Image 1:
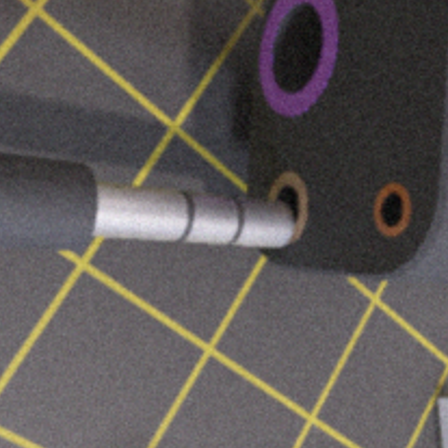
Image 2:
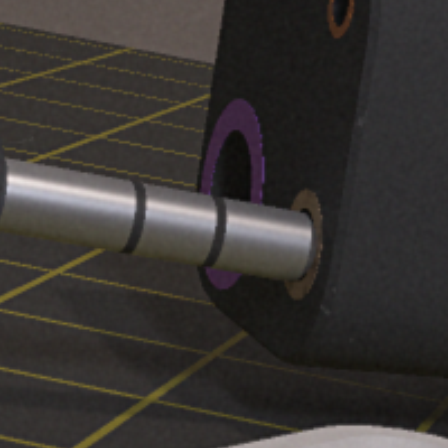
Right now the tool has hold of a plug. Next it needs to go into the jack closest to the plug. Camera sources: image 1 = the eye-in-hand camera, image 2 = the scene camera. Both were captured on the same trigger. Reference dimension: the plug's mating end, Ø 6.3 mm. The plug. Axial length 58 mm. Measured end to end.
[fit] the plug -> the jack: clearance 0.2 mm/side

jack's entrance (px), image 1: (286, 208)
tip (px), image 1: (284, 224)
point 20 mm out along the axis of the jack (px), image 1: (153, 195)
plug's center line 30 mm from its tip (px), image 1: (77, 206)
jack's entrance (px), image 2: (302, 244)
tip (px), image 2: (307, 249)
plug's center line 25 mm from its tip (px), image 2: (41, 201)
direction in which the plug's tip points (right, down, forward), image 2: [0.91, 0.14, 0.40]
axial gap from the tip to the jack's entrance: 0.3 mm
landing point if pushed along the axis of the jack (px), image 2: (310, 249)
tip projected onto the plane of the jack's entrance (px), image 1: (285, 225)
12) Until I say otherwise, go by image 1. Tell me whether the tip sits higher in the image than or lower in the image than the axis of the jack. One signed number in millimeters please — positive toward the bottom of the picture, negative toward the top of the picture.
2.4
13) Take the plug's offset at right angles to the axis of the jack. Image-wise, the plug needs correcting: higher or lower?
Higher
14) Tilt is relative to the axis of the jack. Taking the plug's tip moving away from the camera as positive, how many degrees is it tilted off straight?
4°
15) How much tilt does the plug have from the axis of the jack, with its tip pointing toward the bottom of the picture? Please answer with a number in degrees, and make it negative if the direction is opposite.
0
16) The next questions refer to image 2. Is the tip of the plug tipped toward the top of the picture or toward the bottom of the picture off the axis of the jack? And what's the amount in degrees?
down, 4°
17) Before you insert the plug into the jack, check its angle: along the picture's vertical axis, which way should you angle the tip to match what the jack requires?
Up
